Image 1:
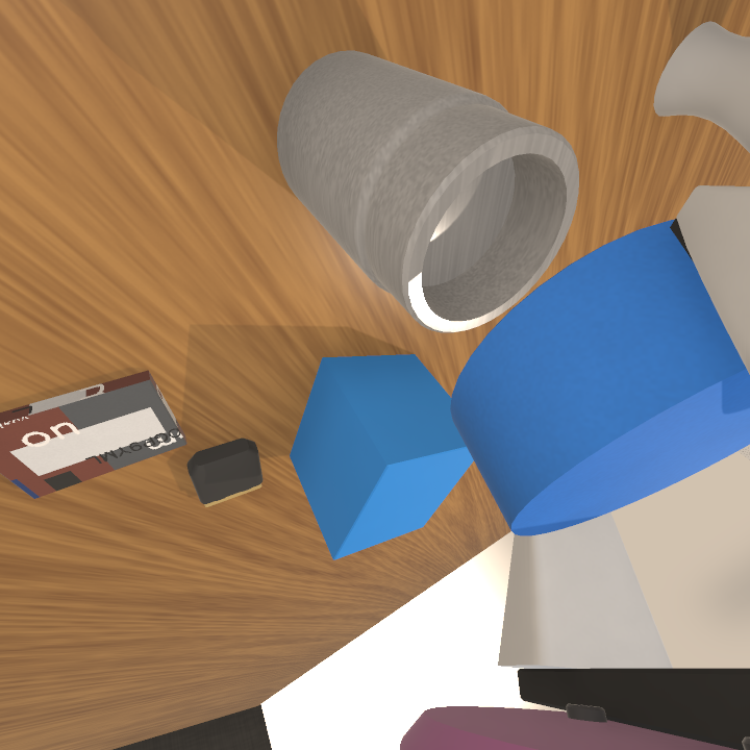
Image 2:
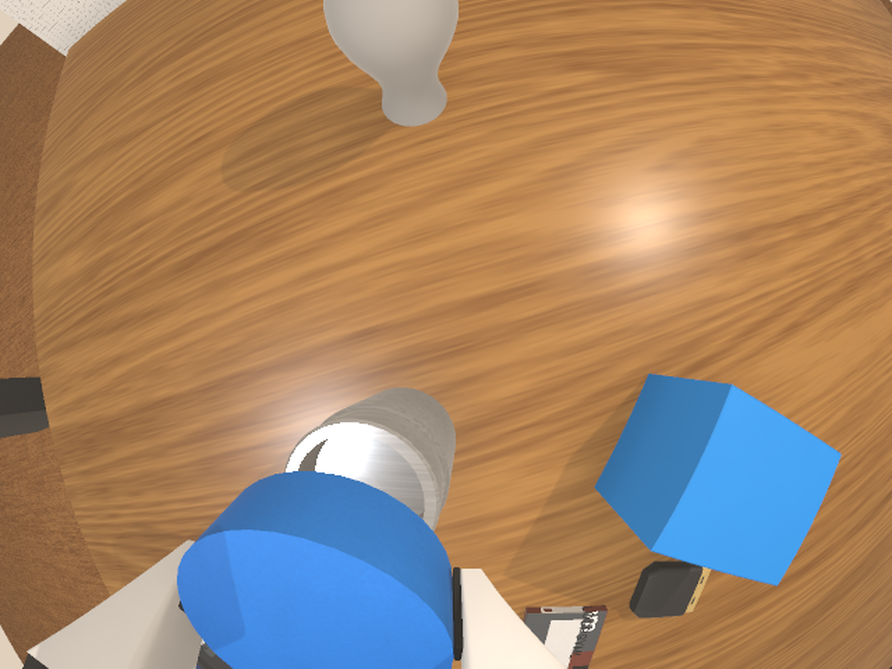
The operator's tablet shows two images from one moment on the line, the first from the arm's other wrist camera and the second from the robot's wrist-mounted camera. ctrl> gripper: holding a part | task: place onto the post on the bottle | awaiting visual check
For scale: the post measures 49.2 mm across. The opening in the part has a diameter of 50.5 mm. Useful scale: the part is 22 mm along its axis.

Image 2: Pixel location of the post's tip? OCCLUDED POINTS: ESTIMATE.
[356, 499]
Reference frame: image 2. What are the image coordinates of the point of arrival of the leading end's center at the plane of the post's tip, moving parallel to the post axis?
[367, 517]
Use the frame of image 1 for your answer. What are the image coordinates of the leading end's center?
[584, 355]
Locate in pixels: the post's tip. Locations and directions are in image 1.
[495, 249]
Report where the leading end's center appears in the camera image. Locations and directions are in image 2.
[331, 573]
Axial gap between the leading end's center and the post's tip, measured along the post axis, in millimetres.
33 mm
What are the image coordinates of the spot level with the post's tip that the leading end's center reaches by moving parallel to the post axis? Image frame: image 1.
[474, 267]
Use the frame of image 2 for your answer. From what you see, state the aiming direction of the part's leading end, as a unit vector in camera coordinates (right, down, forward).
[0.01, -0.13, 0.99]
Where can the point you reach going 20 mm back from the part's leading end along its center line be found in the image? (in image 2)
[307, 637]
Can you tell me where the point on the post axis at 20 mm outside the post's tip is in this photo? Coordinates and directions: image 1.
[559, 295]
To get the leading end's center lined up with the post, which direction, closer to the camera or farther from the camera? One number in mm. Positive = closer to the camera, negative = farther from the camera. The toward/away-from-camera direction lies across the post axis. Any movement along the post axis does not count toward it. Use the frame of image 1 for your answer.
-2
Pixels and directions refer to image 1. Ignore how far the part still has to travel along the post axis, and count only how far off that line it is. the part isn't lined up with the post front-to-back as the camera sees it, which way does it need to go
back, away from the camera
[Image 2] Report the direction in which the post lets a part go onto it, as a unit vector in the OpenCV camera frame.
[0.06, 0.04, 1.00]
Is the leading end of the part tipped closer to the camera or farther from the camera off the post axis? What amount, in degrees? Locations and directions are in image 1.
farther, 5 degrees
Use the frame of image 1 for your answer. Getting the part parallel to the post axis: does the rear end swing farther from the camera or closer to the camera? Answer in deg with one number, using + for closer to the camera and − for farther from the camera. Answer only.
-5
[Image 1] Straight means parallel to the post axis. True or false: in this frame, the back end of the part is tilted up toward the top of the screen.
False
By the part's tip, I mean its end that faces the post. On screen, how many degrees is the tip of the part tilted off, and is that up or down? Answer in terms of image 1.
9°, up
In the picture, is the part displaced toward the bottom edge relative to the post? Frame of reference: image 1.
Yes
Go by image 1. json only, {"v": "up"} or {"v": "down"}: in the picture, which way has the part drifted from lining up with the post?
{"v": "down"}
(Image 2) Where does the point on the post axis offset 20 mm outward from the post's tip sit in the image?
[335, 527]
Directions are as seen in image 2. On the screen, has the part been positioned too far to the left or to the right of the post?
It has been positioned too far to the right.
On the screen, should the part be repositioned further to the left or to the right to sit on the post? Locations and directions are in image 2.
It should be repositioned further to the left.
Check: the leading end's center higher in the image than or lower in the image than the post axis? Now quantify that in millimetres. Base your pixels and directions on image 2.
lower, 6 mm
